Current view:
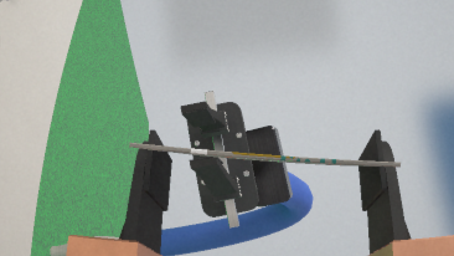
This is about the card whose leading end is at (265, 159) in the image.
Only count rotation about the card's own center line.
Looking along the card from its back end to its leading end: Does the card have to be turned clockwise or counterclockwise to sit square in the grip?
counterclockwise
